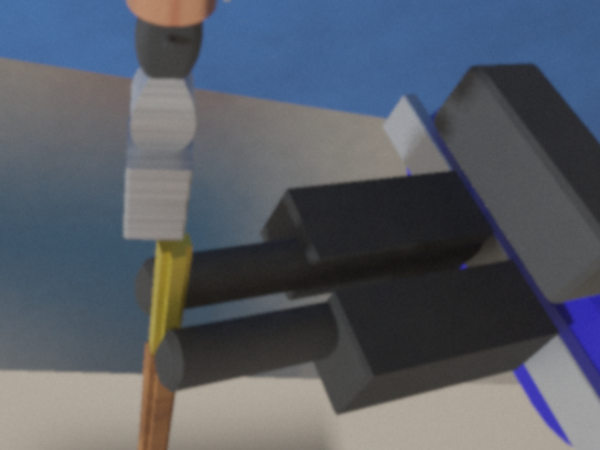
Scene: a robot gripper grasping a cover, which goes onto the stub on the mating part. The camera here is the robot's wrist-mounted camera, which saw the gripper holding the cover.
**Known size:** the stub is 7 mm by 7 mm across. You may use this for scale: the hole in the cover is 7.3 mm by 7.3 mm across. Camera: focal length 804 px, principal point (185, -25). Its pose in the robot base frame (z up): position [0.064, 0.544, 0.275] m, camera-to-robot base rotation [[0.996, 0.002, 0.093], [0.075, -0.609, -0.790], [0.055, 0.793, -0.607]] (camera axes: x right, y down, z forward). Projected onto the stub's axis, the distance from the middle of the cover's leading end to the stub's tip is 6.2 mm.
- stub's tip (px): (175, 242)
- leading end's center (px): (154, 212)
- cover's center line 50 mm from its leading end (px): (167, 54)
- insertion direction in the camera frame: [-0.06, 0.74, 0.67]
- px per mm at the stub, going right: 4.7
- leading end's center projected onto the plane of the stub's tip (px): (153, 228)
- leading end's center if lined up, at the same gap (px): (176, 227)
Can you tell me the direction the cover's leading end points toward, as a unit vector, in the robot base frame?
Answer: [-0.01, -0.98, 0.17]
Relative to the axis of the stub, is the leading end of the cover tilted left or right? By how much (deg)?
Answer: 0°
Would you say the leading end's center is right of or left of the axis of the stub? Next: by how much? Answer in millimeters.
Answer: left, 4.9 mm
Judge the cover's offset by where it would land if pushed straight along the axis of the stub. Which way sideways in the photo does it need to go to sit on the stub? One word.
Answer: right
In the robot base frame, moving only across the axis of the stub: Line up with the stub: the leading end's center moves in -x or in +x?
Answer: +x
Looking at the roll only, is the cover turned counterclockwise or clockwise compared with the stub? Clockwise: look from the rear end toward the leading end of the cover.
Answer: clockwise
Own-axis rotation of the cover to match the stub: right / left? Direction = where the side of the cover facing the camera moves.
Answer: right
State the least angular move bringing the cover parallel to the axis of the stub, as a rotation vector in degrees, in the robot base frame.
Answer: [0, 0, 0]
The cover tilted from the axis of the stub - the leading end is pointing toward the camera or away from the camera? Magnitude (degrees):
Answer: 0°
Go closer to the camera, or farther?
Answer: Closer.
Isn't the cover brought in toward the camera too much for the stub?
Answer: No
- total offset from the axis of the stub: 5.8 mm
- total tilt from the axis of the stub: 0°
